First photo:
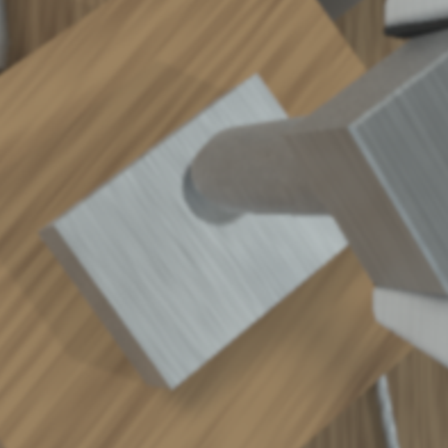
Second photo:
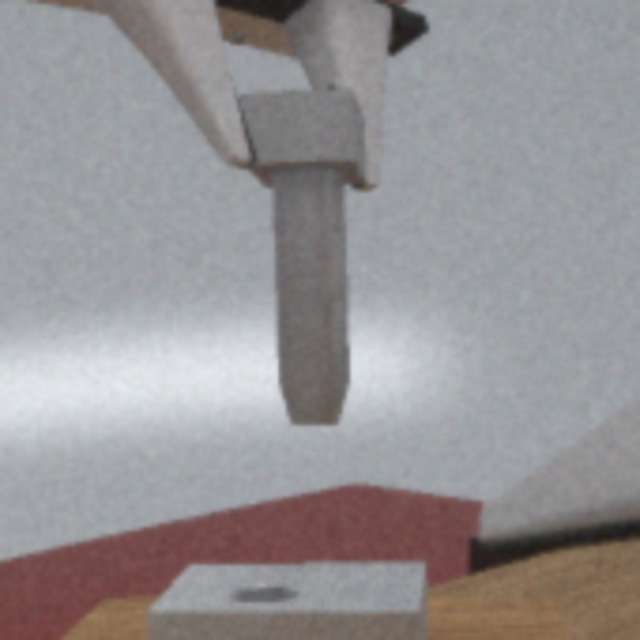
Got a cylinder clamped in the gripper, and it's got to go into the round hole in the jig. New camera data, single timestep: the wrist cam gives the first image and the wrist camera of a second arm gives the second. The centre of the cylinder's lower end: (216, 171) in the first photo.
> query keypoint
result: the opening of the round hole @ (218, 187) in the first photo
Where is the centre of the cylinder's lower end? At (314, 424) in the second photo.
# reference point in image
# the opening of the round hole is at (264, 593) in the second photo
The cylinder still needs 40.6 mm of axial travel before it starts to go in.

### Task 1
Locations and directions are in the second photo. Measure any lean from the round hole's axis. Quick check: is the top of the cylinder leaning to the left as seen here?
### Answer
No.
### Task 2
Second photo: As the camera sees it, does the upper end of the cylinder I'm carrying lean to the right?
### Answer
Yes
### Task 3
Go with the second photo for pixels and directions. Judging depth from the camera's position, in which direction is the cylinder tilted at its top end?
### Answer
Away from the camera's position
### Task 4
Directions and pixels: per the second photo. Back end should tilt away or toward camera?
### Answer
toward
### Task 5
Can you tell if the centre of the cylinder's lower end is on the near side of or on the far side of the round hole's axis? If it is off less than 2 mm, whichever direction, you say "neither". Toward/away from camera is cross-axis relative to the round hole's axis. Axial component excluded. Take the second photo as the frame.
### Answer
Near side
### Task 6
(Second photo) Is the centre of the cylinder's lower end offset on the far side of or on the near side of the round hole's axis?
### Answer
Near side
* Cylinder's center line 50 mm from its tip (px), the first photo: (365, 162)
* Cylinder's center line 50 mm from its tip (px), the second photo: (308, 203)
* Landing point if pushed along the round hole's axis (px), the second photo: (324, 601)
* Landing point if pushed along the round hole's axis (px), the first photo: (150, 198)
